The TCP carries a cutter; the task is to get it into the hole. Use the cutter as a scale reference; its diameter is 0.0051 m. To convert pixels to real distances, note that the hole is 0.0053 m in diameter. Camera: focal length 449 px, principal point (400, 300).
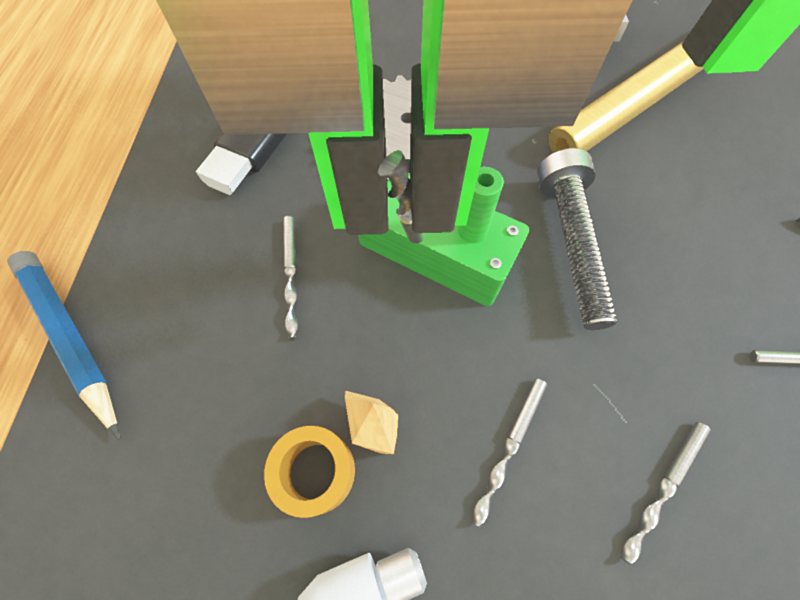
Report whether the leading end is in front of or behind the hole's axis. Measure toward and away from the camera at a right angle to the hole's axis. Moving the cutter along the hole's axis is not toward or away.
in front
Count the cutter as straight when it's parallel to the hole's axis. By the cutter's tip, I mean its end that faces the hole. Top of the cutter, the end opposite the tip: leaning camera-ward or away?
Camera-ward
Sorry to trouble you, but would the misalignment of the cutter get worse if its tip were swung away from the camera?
Yes
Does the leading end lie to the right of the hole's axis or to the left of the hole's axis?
left
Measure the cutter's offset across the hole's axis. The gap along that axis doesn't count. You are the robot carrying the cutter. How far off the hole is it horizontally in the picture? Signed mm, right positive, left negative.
-17.5 mm
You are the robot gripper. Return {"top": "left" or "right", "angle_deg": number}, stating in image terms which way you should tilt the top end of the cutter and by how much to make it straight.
{"top": "right", "angle_deg": 2}
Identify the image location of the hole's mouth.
(485, 180)
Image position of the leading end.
(416, 235)
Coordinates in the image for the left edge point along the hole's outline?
(477, 178)
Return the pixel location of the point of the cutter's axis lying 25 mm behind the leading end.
(408, 212)
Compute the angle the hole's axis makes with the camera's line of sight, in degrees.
39°
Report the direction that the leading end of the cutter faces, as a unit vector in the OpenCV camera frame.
[0.11, 0.06, 0.99]
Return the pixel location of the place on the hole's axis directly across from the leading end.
(489, 165)
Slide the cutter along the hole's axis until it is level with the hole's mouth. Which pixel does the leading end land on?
(415, 247)
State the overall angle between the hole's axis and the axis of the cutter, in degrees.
20°
